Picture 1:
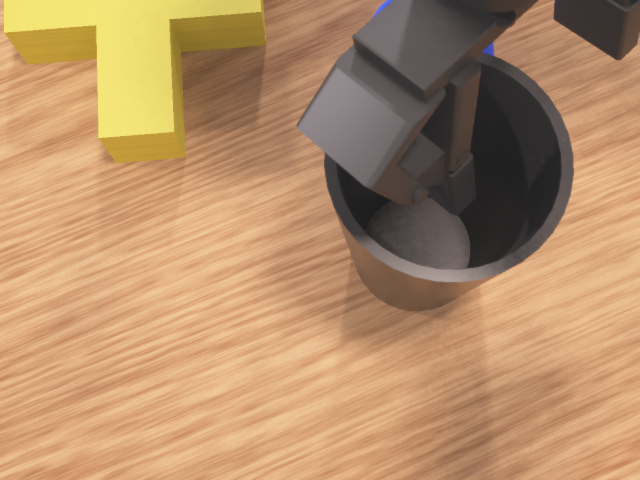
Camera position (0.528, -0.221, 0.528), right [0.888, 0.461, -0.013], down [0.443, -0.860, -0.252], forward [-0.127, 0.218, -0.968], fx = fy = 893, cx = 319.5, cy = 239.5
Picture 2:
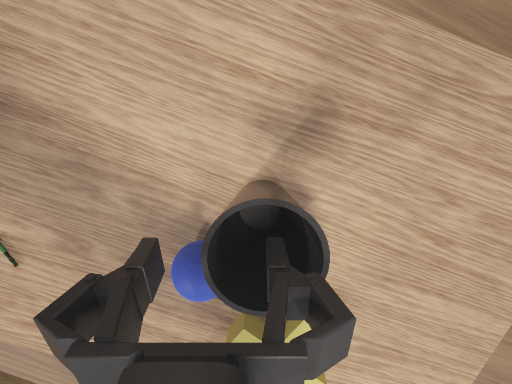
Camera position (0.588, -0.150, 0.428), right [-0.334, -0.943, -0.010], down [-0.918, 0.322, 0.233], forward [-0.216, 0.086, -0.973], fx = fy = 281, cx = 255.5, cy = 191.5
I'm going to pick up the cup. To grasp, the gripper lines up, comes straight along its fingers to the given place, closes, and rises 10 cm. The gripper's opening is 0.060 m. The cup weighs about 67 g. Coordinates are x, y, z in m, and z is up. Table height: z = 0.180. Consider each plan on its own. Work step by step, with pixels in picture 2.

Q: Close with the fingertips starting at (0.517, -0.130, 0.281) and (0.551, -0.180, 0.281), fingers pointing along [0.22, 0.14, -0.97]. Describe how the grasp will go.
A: Open fingertips: (267, 256) and (336, 173)
Their height above the table: 0.101 m
Way in: clear.
The fingers overlap it by 0.009 m from their tips.
Width at the pads: 0.006 m
Once gripped, the pads press on it about 15° from head-on.
Weight: about 67 g
Center of mass: (263, 226)
The pads can hold that.
Answer: It's held firmly, and lifts cleanly.

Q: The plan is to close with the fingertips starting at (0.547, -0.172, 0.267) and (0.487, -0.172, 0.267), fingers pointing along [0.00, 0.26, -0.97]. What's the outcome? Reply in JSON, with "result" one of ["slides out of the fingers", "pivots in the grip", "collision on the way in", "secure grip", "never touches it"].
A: Open fingertips: (317, 179) and (344, 267)
Their height above the table: 0.087 m
Way in: clear.
The fingers overlap it by 0.013 m from their tips.
They meet a corner or a slope.
That's too steep for friction to hold.
Answer: {"result": "slides out of the fingers"}

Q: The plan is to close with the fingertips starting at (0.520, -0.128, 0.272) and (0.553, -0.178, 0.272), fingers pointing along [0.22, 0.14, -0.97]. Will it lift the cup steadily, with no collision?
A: Open fingertips: (262, 247) and (327, 167)
Their height above the table: 0.092 m
Way in: clear.
The fingers overlap it by 0.017 m from their tips.
Width at the pads: 0.006 m
Once gripped, the pads press on it about 15° from head-on.
Weight: about 67 g
Center of mass: (263, 226)
The pads can hold that.
Answer: Yes.

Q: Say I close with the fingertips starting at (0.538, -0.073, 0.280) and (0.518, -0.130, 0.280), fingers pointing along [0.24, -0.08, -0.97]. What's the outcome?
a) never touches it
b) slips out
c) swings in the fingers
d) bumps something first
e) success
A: Open fingertips: (162, 255) and (266, 254)
Their height above the table: 0.100 m
Way in: clear.
The fingers overlap it by 0.009 m from their tips.
Width at the pads: 0.005 m
Once gripped, the pads press on it about 10° from head-on.
Weight: about 67 g
Center of mass: (263, 226)
The pads can hold that.
Answer: e
